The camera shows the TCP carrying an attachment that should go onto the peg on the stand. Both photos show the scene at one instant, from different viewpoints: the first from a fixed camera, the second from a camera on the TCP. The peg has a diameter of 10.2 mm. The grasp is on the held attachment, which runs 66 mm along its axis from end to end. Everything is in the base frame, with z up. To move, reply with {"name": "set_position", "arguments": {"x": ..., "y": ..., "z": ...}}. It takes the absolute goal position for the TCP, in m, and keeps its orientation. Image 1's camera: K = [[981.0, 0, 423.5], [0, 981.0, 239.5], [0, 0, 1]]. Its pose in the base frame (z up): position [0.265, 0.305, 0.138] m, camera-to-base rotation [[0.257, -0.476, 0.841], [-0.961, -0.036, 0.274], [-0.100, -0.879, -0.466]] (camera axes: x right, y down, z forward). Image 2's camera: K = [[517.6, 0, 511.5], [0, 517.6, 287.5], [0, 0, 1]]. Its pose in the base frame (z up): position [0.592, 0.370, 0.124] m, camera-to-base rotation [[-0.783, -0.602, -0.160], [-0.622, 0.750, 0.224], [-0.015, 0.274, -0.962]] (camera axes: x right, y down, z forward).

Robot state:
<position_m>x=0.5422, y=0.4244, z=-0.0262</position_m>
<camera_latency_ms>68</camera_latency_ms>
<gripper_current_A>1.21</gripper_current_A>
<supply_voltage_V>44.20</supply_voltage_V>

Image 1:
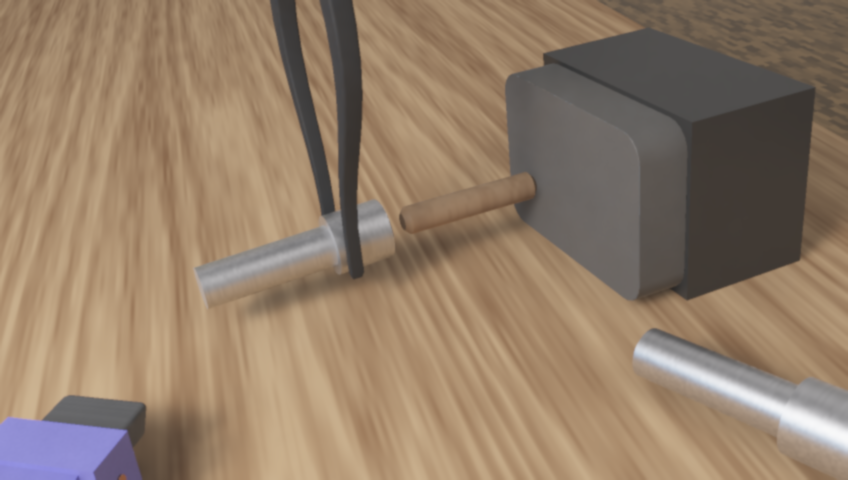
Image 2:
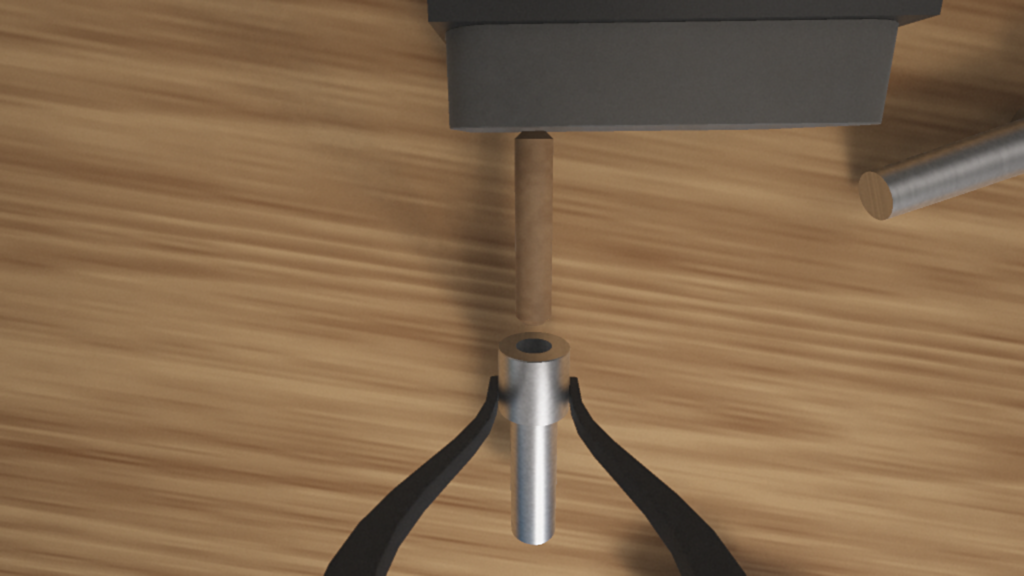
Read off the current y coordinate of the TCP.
0.4244
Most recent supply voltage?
44.20 V
